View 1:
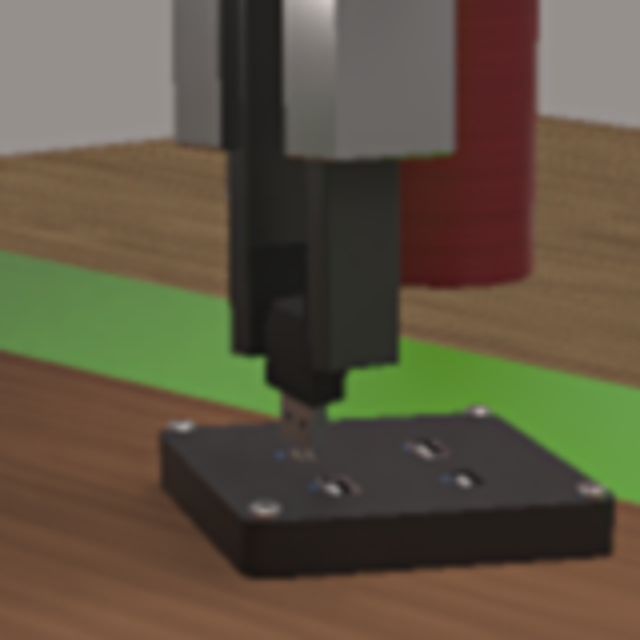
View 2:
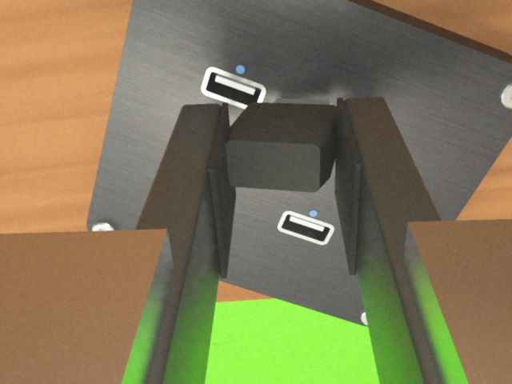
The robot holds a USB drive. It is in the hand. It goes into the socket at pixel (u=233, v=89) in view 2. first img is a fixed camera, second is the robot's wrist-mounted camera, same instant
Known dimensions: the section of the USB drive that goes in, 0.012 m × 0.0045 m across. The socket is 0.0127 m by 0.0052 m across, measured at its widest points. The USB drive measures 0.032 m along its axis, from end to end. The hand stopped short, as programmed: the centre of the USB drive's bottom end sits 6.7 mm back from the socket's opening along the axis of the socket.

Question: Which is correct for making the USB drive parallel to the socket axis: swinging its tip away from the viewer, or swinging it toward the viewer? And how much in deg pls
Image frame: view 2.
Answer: 2° toward
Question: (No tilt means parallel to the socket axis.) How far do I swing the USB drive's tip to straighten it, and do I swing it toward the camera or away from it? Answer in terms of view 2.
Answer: 2°, toward the camera
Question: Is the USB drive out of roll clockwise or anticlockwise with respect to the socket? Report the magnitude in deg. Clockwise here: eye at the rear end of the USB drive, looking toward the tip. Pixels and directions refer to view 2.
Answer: 22° anticlockwise
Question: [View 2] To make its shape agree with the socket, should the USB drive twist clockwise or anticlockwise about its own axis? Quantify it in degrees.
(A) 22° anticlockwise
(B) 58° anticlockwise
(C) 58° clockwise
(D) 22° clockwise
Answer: D
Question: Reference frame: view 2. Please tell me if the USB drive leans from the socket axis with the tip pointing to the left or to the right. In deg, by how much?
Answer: 10° right
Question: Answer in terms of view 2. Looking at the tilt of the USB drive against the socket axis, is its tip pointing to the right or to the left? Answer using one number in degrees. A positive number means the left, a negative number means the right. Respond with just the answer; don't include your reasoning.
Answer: -10
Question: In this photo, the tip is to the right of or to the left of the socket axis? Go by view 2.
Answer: right
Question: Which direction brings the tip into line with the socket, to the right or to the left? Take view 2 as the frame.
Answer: left
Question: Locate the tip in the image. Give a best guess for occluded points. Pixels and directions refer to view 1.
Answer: (302,441)
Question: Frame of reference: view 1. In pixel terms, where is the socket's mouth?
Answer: (337,485)
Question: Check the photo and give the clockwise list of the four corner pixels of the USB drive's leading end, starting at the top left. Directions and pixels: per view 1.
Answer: (278,434), (294,431), (326,448), (310,452)
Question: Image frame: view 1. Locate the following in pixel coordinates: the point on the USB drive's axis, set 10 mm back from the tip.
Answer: (304,400)
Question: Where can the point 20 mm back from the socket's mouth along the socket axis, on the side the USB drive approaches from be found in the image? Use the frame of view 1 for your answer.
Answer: (338,398)
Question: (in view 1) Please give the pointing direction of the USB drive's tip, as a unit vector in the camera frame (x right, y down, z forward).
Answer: [-0.05, 0.89, 0.45]
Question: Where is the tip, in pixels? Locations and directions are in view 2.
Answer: (302,108)
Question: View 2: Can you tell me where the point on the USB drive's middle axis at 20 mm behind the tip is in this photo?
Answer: (285,141)
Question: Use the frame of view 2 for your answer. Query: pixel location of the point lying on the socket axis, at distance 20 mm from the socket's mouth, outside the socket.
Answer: (221,124)
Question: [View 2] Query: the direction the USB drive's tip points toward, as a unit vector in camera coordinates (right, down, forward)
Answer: [0.23, -0.45, 0.86]
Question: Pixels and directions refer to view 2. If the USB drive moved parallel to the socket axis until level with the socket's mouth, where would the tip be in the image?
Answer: (302,97)
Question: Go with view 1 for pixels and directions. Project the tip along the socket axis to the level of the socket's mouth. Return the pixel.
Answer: (302,470)
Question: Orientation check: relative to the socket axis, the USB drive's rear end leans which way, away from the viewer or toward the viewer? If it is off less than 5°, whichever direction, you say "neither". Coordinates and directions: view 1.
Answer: toward
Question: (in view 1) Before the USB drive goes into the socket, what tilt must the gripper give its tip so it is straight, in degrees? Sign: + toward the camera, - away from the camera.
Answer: +10°
